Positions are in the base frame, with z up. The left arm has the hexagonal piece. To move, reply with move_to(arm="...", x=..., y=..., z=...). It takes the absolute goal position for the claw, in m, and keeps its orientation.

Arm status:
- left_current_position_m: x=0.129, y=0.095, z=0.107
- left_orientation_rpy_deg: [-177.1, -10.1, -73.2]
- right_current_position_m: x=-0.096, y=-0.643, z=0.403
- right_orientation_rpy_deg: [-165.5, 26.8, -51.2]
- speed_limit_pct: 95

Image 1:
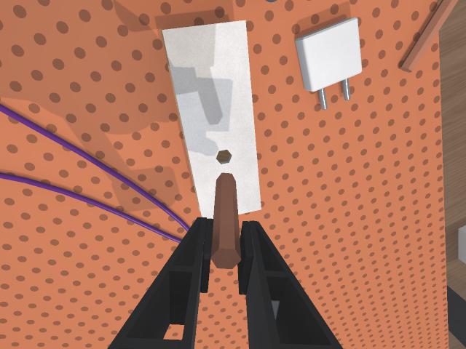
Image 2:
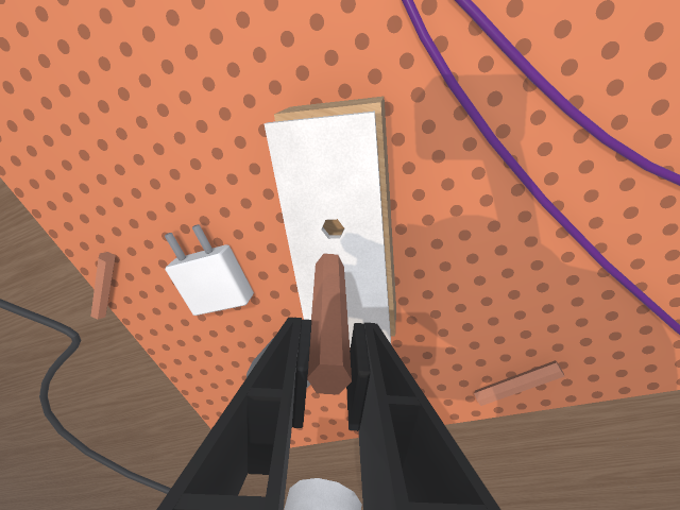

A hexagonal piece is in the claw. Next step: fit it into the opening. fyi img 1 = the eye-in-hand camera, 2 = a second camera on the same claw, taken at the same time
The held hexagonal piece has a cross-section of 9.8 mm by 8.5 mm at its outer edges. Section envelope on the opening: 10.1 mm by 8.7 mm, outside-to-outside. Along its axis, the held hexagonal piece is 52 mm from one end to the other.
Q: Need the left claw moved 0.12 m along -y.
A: move_to(arm="left", x=0.129, y=-0.025, z=0.107)
